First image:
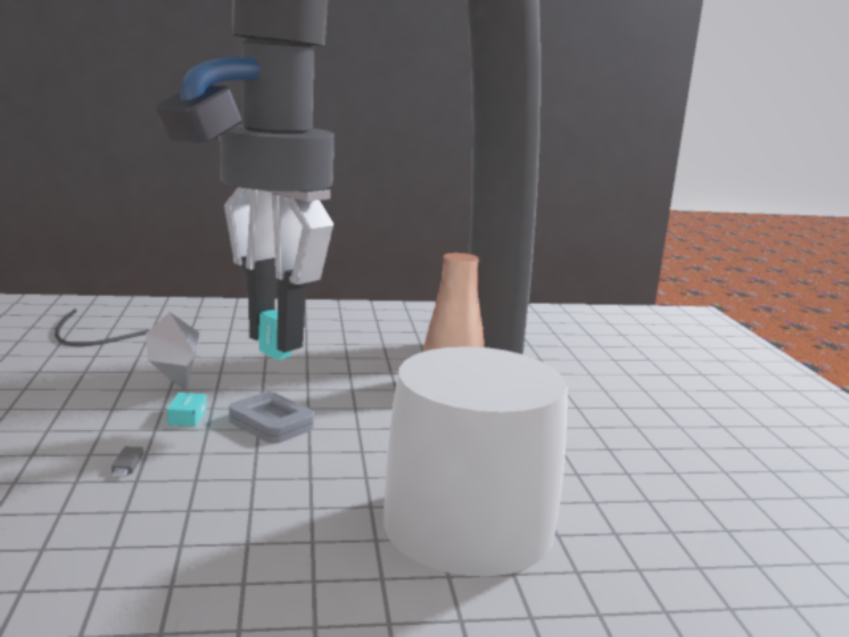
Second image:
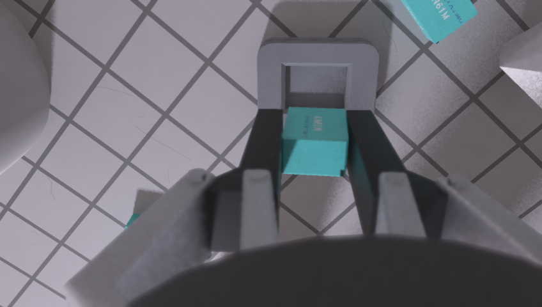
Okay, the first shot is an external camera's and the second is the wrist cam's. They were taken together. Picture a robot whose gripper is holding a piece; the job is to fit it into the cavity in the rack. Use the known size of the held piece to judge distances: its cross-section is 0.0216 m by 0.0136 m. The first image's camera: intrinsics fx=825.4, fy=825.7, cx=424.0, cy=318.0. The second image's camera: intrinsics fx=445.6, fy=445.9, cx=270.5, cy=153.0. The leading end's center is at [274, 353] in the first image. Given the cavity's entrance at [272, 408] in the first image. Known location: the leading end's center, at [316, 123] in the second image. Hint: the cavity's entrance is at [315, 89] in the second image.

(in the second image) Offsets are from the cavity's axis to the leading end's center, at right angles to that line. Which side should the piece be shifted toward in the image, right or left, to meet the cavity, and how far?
Right, 2 mm
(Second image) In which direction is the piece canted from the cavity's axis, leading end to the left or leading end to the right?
right
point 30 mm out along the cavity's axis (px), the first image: [272, 372]
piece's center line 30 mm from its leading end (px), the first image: [276, 316]
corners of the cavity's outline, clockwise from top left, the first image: [248, 406], [270, 399], [295, 411], [273, 419]
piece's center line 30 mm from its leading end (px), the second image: [314, 156]
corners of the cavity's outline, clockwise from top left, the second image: [285, 66], [347, 67], [344, 110], [285, 109]
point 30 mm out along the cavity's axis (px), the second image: [318, 109]
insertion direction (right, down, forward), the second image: [0.05, -0.42, 0.91]
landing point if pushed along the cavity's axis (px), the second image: [311, 90]
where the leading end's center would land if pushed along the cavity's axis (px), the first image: [274, 409]
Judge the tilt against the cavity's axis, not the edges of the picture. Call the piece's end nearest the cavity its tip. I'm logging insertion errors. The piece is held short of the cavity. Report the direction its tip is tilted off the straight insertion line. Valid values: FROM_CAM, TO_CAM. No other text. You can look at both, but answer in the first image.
FROM_CAM
